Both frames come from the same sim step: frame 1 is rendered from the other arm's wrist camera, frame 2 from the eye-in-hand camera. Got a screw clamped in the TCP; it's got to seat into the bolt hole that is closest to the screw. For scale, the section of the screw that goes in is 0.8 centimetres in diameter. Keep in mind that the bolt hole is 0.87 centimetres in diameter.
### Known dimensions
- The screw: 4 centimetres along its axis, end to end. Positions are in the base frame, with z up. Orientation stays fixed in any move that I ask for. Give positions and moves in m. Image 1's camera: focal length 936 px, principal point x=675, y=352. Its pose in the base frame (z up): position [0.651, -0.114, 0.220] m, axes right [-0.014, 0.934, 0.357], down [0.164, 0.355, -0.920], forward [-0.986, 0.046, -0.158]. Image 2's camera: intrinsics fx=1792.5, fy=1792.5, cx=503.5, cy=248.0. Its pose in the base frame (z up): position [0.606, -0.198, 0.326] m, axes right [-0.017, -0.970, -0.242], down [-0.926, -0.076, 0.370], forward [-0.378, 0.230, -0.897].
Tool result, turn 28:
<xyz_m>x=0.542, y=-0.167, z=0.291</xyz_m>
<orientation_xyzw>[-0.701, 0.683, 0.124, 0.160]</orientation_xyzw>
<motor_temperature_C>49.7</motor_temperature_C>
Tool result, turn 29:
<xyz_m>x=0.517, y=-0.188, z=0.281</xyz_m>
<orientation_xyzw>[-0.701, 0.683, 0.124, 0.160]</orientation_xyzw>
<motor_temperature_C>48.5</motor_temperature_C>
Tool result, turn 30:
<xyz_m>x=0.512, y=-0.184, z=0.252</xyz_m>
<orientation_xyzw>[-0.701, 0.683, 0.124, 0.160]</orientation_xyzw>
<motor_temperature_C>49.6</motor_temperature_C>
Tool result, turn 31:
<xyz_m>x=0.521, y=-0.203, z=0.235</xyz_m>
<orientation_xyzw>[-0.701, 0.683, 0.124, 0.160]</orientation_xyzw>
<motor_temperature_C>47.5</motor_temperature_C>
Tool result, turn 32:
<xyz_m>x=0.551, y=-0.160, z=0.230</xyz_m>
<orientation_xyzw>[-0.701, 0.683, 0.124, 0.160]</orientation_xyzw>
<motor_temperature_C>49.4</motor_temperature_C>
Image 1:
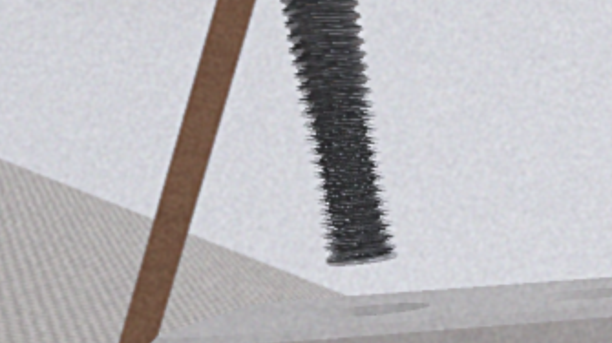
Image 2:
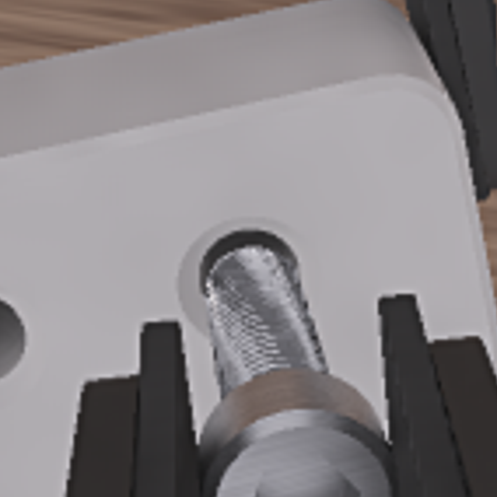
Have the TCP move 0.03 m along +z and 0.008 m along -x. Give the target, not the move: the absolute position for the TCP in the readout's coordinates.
x=0.543, y=-0.160, z=0.260
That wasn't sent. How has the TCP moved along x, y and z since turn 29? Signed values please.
x=0.034, y=0.028, z=-0.051
